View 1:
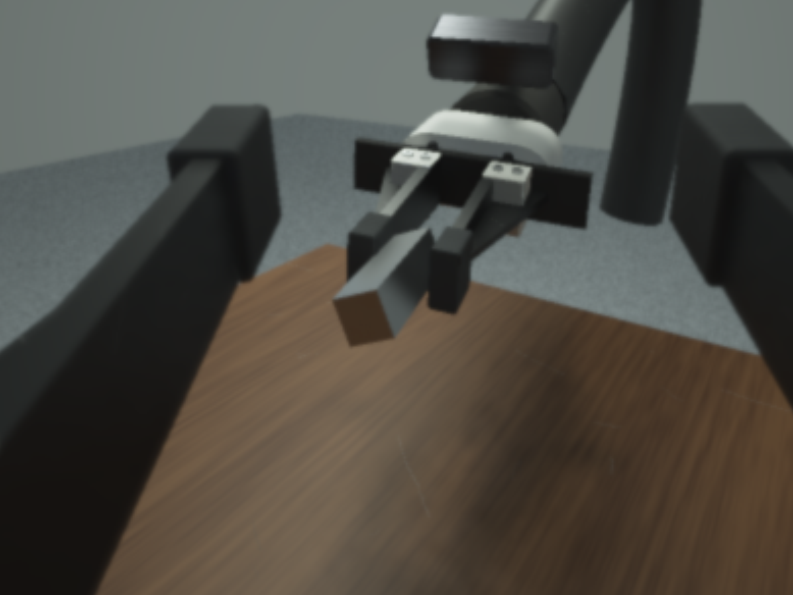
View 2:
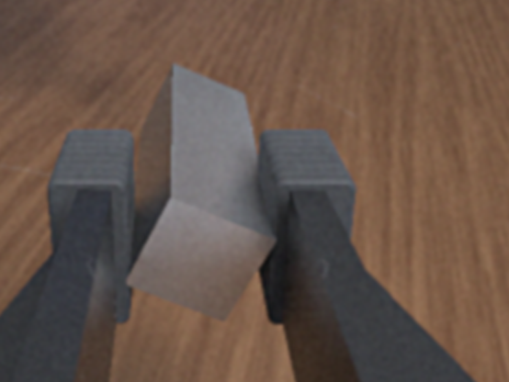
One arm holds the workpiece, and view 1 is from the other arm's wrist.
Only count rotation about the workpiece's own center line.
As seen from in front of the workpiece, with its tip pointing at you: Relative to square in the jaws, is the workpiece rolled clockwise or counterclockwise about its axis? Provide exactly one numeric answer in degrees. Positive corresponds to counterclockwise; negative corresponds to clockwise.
24.9

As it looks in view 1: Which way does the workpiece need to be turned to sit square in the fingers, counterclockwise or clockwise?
Clockwise
